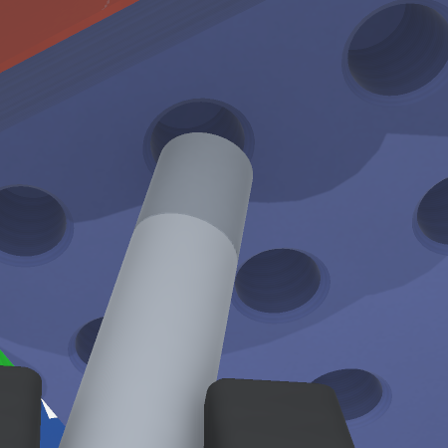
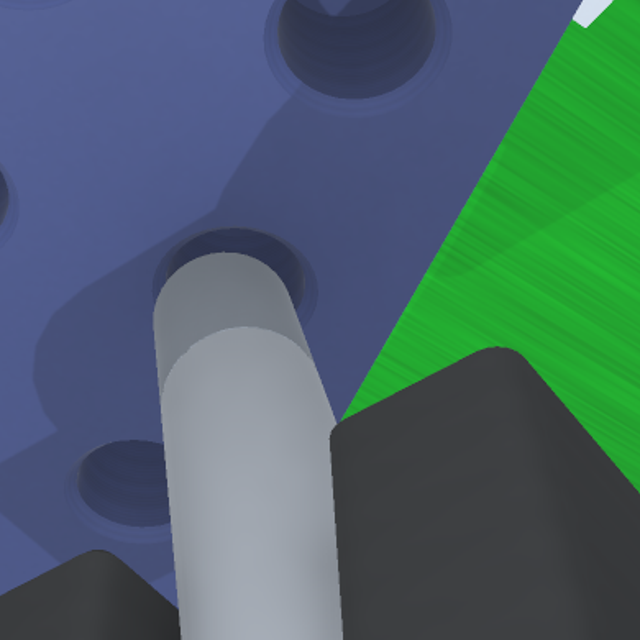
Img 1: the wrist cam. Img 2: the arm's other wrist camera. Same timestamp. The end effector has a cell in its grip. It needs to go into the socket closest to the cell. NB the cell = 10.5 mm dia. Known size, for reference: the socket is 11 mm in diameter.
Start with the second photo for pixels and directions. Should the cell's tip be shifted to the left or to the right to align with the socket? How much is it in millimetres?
Right, 1 mm

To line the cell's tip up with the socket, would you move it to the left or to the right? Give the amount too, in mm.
Right, 1 mm

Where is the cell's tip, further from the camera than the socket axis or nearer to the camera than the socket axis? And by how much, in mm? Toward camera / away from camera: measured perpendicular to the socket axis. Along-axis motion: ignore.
0 mm

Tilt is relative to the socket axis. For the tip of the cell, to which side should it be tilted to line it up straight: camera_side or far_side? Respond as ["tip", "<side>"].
["tip", "camera_side"]

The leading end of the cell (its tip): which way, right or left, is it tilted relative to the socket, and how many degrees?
Left, 6.7°

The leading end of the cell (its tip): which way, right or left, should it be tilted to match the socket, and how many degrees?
Right, 6.7°
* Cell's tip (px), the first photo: (205,167)
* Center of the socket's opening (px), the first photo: (198,147)
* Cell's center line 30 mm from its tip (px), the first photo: (141,409)
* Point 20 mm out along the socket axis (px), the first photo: (226,264)
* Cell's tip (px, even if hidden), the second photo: (222,316)
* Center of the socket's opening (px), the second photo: (235,292)
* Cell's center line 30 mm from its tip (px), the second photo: (281,578)
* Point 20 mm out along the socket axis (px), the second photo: (229,510)
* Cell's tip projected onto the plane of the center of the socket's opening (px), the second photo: (223,289)
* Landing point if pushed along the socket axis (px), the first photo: (202,153)
